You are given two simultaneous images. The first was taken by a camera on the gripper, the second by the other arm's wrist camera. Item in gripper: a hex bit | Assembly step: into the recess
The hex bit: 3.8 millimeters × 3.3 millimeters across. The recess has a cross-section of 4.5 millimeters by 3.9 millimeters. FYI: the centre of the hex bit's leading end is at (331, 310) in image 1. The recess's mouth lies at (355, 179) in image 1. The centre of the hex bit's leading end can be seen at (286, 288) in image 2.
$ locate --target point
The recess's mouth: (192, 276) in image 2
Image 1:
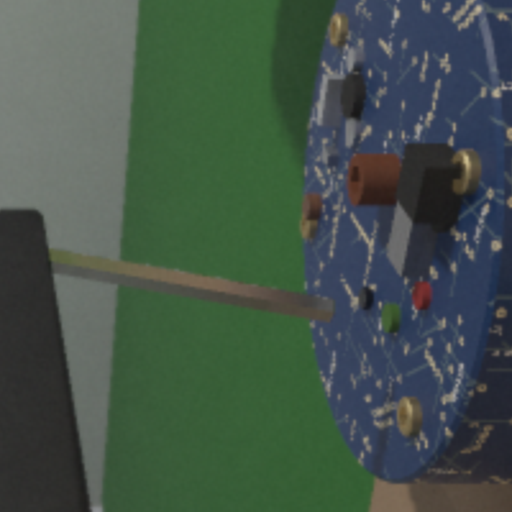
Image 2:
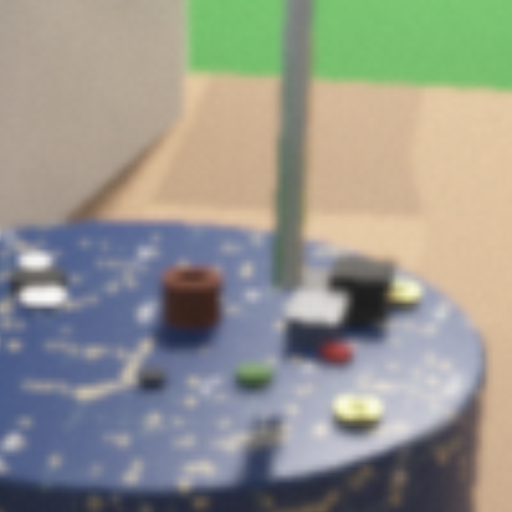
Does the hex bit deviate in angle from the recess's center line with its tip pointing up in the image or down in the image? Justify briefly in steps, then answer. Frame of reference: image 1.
Tip at (331, 310)
30 mm back along its center line: (126, 273)
If it were straight, that would be at (120, 310)
The difference has a component of 37.3 px up in the image
At about 7.1 px/mm, that's 37.3 / 7.1 = 5.3 mm
Its rear end leans asin(5.3 / 30) = 10° that way, so its tip points down in the image
So: Down
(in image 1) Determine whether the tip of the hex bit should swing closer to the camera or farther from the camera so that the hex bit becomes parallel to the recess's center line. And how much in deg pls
5 degrees closer
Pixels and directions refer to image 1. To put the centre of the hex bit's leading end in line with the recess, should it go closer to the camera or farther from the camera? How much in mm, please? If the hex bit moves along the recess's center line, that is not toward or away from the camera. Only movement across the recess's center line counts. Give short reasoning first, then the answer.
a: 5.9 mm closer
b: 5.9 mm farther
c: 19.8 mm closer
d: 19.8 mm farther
Image 1: tip at (331, 310), recess at (355, 179)
Image 2: tip at (286, 288), recess at (192, 276)
Let g be the gap along the axis, d the offset away from image 1's camera, and s the offset downward in image 1
s ≈ 18.9 mm
In image 1 it looks 2.7 mm out along the axis: 0.95 g + 0.3 d - 0.02 s = 2.7
In image 2 it looks 10.8 mm across the axis (right is positive): -0.96 d + 0.27 s = 10.8
Solving: g = 5.1 mm, d = -5.9 mm
So: b
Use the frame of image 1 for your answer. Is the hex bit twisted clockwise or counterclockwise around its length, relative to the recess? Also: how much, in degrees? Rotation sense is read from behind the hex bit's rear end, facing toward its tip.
Hard to tell from this view: somewhere between 39 degrees clockwise and 1 degree counterclockwise. I'd look again from closer, or from another side.
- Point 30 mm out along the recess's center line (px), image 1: (151, 179)
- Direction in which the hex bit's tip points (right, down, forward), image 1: [0.98, 0.17, 0.09]
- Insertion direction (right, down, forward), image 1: [1.00, 0.00, 0.01]
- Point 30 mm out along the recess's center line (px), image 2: (195, 39)
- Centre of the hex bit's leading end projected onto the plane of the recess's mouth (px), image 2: (285, 328)
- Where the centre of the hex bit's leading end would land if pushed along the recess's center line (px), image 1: (366, 310)
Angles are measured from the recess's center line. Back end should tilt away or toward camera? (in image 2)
toward
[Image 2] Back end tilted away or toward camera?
away
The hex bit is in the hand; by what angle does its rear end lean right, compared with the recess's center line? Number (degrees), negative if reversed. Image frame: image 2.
+1
